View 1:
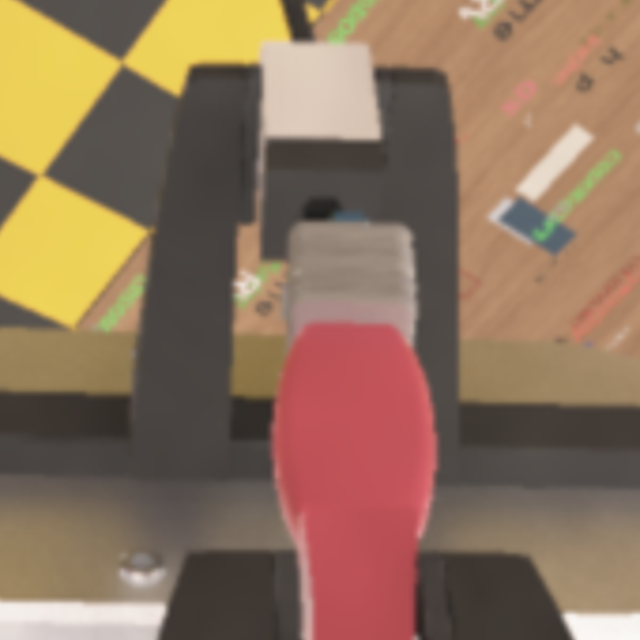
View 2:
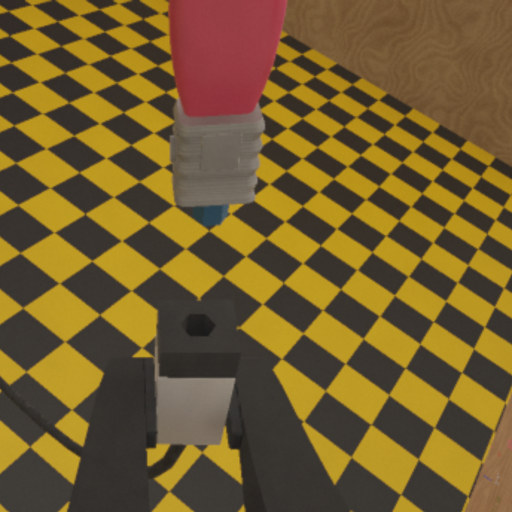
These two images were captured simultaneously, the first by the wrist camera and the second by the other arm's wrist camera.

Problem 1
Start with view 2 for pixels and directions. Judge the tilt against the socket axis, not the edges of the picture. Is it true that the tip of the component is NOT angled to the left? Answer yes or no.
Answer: yes
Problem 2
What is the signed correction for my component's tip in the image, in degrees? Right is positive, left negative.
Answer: -2.6°
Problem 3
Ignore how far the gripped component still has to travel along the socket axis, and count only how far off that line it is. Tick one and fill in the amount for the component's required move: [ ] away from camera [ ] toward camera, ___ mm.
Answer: Toward camera, 7.7 mm
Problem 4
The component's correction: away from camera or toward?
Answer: Toward the camera.
